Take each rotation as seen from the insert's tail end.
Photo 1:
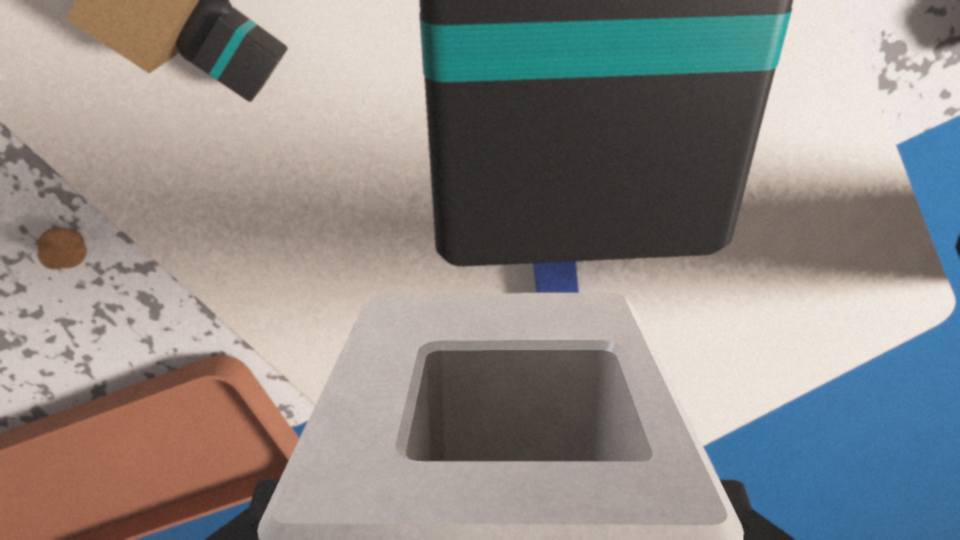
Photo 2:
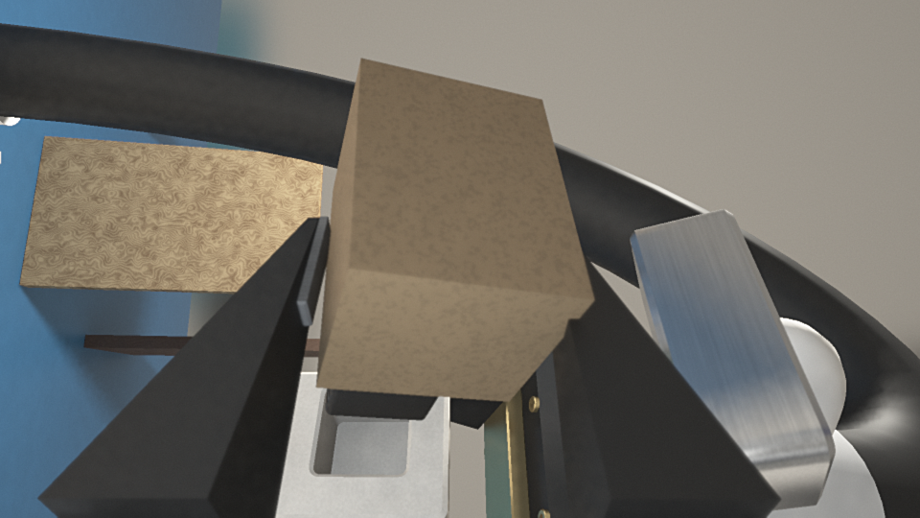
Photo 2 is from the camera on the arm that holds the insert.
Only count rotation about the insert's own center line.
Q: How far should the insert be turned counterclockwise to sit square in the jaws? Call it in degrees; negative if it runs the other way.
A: -4

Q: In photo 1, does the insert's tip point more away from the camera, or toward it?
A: away
